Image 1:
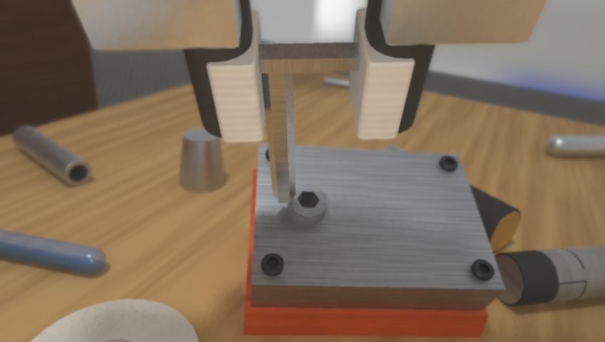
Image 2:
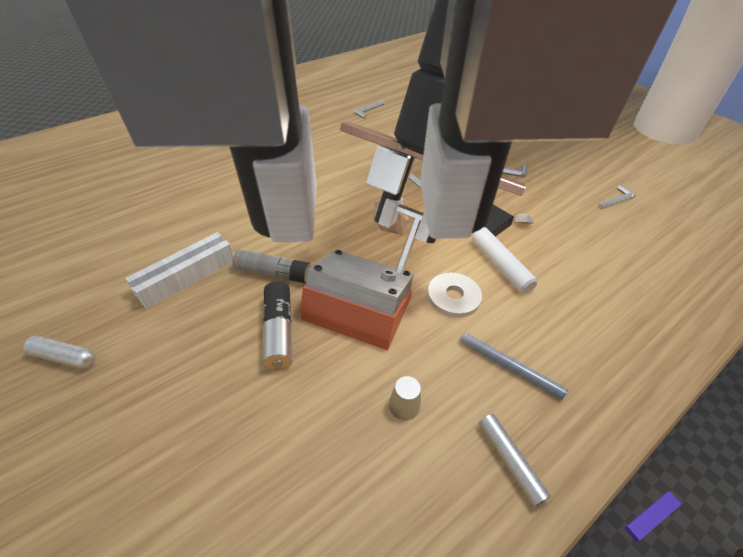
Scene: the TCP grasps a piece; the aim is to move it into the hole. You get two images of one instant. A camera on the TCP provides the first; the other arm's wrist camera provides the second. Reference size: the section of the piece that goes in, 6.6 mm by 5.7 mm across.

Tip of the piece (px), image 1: [284, 195]
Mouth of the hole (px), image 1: [308, 199]
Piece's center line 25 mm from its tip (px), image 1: [280, 135]
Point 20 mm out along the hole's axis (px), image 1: [317, 154]
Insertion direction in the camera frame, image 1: [-0.11, 0.63, 0.77]
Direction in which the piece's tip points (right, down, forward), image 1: [0.00, 0.63, 0.78]
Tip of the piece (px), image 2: [398, 272]
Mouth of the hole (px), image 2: [389, 272]
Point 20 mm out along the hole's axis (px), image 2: [394, 248]
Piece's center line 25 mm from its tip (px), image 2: [409, 243]
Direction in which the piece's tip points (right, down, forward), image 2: [-0.28, 0.86, 0.43]
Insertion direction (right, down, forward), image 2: [-0.18, 0.90, 0.41]
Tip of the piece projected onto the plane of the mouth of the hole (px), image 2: [398, 275]
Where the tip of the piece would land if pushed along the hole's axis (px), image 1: [283, 199]

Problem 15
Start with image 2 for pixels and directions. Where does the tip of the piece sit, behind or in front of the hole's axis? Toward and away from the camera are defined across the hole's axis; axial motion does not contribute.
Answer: In front

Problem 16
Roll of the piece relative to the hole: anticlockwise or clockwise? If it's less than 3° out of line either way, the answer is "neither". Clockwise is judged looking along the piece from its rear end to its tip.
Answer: neither

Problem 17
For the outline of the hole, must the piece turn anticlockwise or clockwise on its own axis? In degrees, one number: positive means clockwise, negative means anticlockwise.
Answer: 0

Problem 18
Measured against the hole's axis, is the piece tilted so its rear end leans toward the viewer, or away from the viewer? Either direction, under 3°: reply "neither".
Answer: neither

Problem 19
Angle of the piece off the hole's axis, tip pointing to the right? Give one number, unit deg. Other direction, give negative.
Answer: -6

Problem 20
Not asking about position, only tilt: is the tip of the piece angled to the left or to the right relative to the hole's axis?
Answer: Left

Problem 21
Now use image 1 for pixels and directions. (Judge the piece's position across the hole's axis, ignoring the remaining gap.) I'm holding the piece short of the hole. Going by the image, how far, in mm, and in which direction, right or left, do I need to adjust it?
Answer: 7 mm, right
